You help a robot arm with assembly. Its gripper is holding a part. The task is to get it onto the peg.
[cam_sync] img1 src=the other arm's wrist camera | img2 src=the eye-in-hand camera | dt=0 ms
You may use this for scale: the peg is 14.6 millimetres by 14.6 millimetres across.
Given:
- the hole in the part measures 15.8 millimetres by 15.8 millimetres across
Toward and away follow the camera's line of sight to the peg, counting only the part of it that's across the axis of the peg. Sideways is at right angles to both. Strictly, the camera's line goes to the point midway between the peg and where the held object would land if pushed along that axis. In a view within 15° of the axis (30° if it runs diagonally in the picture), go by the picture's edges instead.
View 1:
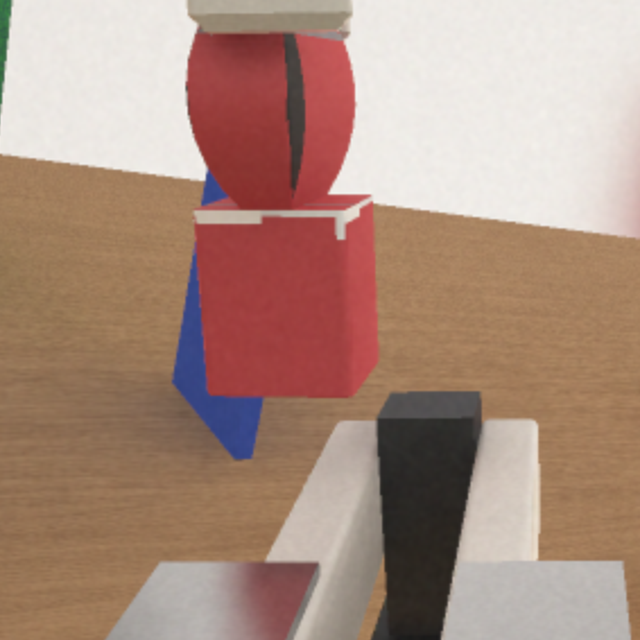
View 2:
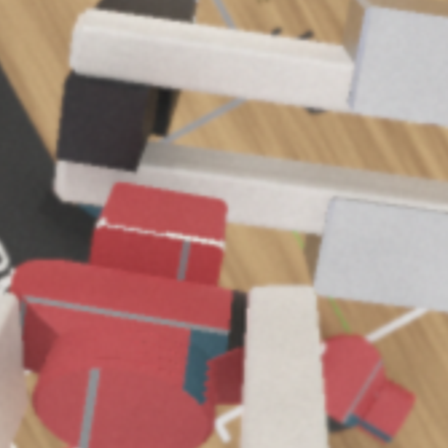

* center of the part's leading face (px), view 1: (297, 377)
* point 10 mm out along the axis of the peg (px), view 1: (427, 341)
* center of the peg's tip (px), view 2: (100, 126)
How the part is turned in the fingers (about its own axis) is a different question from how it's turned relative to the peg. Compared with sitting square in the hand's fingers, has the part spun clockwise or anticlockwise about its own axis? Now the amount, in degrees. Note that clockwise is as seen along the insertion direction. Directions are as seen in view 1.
clockwise, 12°
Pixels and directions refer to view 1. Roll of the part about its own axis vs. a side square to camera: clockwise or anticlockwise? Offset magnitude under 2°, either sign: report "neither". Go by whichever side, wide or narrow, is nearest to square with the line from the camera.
clockwise
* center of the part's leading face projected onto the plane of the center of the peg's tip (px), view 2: (166, 229)
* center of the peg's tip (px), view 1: (430, 404)
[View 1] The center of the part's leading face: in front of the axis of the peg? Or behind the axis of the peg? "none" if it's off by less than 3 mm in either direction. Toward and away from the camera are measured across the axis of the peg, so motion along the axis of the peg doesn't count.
in front
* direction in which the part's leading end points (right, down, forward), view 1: [0.01, 0.96, 0.27]
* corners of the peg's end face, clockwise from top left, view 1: (391, 391), (480, 391), (473, 417), (375, 418)
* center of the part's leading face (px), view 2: (162, 244)
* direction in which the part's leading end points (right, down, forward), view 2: [0.02, -0.28, 0.96]
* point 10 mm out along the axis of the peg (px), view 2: (92, 141)
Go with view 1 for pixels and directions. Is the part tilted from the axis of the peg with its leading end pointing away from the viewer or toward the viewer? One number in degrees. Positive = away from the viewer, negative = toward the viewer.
+1
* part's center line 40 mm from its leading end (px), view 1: (280, 85)
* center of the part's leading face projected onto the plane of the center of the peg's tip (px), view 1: (302, 432)
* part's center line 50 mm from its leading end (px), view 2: (134, 362)
